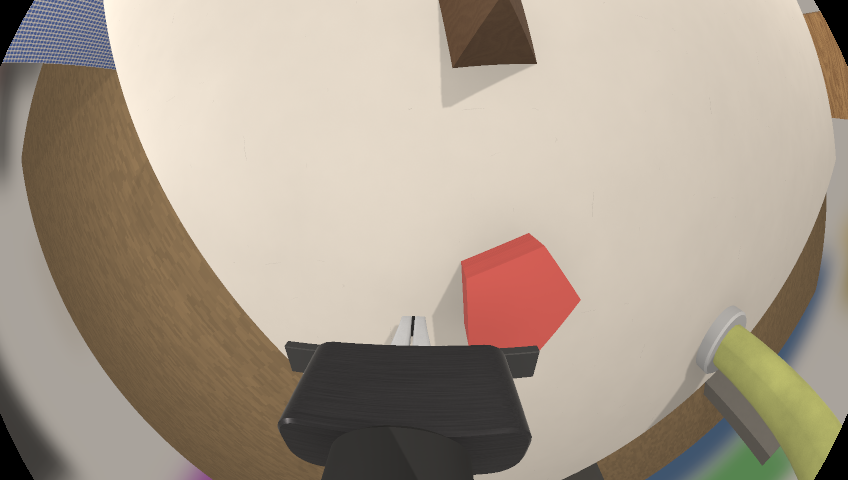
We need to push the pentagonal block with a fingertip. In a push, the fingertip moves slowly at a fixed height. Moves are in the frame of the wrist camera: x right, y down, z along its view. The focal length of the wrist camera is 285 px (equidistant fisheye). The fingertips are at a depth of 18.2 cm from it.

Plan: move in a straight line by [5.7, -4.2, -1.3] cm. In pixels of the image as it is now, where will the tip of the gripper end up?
[505, 257]

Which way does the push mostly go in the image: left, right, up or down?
right

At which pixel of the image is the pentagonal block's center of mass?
[515, 298]

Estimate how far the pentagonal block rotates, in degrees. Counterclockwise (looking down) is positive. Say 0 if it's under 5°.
-41
